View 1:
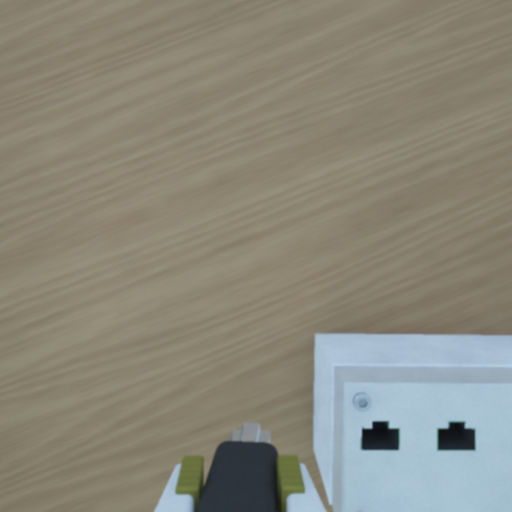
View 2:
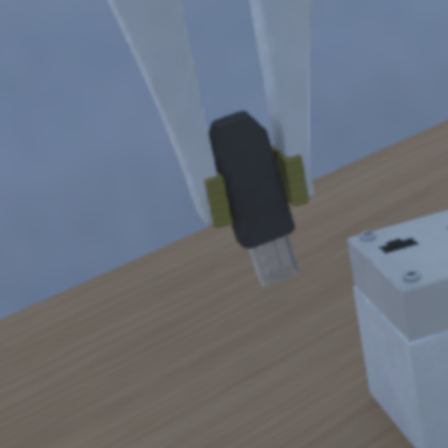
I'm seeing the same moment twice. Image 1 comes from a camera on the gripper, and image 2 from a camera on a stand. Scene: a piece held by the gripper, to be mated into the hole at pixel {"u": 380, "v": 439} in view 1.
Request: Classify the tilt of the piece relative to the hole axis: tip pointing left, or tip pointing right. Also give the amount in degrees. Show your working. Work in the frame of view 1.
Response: Tip at (251, 440)
30 mm back along its center line: (241, 495)
If it were straight, that would be at (253, 497)
The difference has a component of 11.5 px left
At about 4.05 px/mm, that's 11.5 / 4.05 = 2.8 mm
Its rear end leans asin(2.8 / 30) = 5° that way, so its tip points right
Answer: 5 degrees right
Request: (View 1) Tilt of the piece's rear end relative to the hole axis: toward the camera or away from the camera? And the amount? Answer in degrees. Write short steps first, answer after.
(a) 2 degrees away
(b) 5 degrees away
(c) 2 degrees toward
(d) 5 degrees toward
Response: Tip at (251, 440)
30 mm back along its center line: (241, 495)
If it were straight, that would be at (253, 497)
The difference has a component of 5.0 px toward the camera
At about 4.0 px/mm, that's 5.0 / 4.0 = 1.2 mm
Its rear end leans asin(1.2 / 30) = 2° that way, so its tip points away from the camera
Answer: c
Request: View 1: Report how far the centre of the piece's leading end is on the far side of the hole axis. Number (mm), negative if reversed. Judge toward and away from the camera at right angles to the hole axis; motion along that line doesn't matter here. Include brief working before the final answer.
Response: View 1: tip at (251, 440), hole at (380, 439)
View 2: tip at (279, 277), hole at (398, 245)
Let g be the gap along the axis, d the offset away from view 1's camera, and s the offset to the right in view 1
s ≈ -38.1 mm
In view 1 it looks -17.9 mm out along the axis: 0.48 g + 0.85 d + 0.2 s = -17.9
In view 2 it looks -4.5 mm out along the axis: 0.92 g - 0.32 d + 0.24 s = -4.5
Solving: g = 0.7 mm, d = -12.5 mm
Answer: -12.5
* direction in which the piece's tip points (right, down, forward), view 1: [0.08, 0.00, 1.00]
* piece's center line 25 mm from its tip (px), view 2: (257, 205)
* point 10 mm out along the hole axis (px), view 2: (394, 216)
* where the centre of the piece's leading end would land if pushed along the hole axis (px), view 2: (279, 280)
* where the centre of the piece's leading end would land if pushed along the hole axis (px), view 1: (251, 439)
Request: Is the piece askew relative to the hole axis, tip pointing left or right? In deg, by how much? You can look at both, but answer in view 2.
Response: 6 degrees right
